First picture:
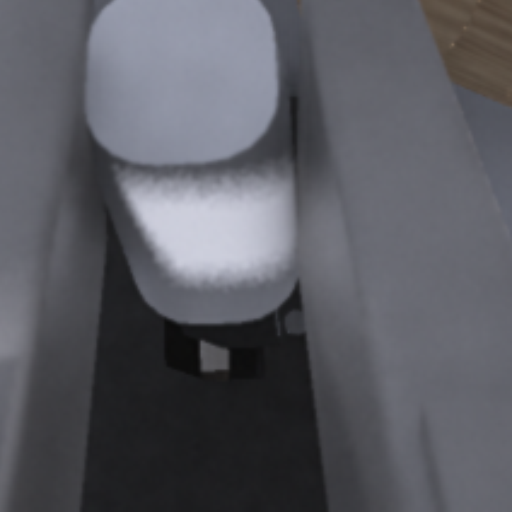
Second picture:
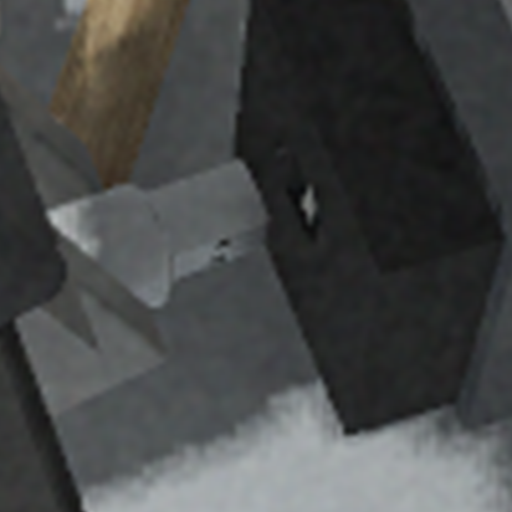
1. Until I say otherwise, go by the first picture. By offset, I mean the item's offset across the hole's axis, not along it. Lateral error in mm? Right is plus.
1.3 mm

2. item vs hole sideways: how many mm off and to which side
1.3 mm, right

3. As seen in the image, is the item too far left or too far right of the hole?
Too far right

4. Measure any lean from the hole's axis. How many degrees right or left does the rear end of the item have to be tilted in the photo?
5° right.

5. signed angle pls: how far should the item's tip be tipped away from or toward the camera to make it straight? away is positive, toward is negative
-5°
